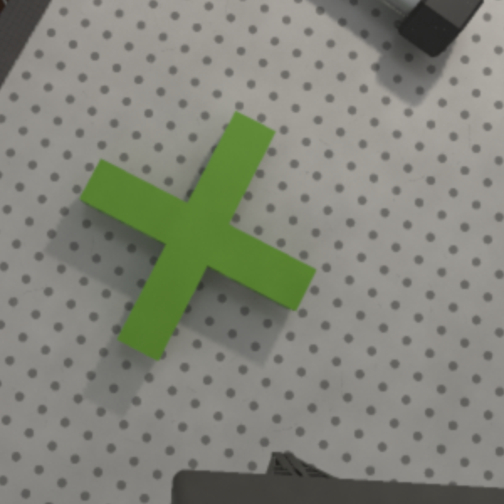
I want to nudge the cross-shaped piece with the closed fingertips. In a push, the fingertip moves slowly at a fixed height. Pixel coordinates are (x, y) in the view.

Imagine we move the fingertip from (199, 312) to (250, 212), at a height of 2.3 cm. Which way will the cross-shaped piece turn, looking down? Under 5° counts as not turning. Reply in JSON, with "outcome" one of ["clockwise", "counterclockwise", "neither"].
{"outcome": "counterclockwise"}
